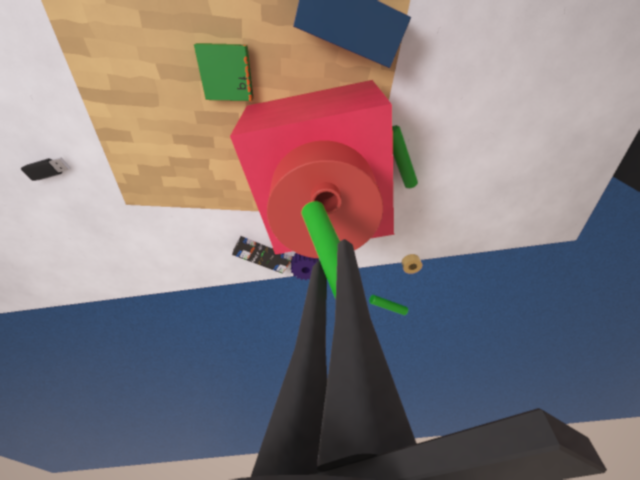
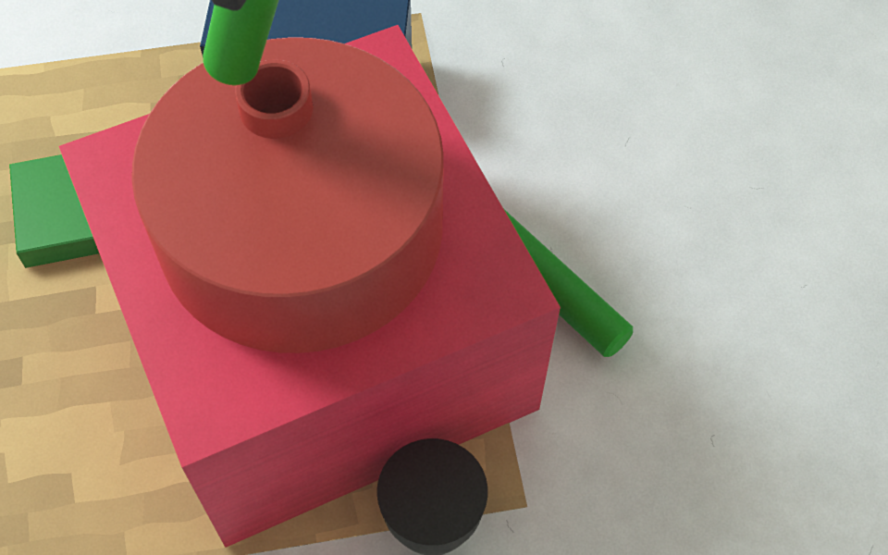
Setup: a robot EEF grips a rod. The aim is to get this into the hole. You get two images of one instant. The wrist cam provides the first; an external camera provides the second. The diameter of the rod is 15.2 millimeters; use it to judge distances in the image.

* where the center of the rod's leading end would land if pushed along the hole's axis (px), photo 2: (236, 89)
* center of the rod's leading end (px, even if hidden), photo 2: (230, 63)

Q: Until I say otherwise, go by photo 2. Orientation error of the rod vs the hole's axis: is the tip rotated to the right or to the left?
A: left

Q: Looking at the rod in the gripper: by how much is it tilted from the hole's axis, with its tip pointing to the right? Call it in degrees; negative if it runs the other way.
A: -15
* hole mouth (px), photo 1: (326, 202)
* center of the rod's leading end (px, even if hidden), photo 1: (312, 209)
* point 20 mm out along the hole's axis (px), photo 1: (327, 219)
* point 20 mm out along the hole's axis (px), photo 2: (263, 42)
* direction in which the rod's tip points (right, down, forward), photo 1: [-0.31, -0.73, 0.61]
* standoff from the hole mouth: 11 mm
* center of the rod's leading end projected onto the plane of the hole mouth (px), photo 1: (311, 200)
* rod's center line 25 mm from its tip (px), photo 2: (244, 10)
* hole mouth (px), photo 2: (272, 88)
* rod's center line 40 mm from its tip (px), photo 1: (331, 254)

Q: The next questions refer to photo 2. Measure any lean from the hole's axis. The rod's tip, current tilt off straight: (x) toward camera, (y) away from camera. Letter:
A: y

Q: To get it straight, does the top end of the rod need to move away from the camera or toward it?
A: Away

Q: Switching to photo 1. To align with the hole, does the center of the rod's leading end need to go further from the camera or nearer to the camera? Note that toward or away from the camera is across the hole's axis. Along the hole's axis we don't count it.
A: further
